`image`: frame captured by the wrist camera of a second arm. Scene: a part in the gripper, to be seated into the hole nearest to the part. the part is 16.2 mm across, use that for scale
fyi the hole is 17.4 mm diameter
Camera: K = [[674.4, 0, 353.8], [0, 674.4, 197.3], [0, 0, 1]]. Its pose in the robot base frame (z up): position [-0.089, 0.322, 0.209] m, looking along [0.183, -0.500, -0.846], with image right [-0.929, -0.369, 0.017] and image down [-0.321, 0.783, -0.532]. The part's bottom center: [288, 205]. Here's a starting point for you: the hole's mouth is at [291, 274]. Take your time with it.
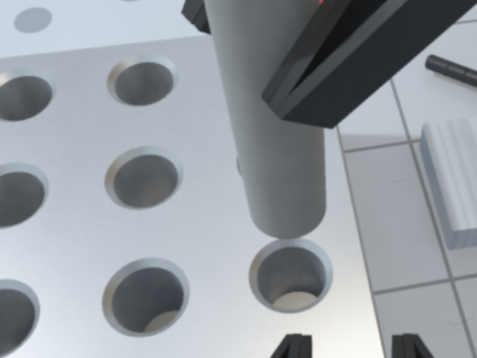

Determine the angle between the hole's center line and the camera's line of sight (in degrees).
26
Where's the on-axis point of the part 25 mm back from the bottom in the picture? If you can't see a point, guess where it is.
[278, 131]
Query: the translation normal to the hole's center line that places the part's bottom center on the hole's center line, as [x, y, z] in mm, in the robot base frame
[0.9, 1.2, 0.0]
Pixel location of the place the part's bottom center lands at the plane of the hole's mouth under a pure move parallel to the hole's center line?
[296, 271]
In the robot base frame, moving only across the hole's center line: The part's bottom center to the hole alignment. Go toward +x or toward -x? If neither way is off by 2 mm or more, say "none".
none
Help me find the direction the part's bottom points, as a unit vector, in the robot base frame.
[0.00, 0.01, -1.00]
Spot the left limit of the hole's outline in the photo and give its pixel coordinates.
[256, 279]
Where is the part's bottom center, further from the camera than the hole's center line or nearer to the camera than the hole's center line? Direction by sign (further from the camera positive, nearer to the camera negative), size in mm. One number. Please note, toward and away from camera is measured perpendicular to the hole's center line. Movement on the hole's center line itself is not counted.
0.6
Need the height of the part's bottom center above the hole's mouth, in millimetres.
31.2
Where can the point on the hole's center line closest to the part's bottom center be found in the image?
[281, 208]
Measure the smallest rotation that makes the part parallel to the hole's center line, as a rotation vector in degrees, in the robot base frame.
[-1, 0, 0]
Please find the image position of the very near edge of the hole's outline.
[295, 306]
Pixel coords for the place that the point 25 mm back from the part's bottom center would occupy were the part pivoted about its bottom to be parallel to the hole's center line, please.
[278, 132]
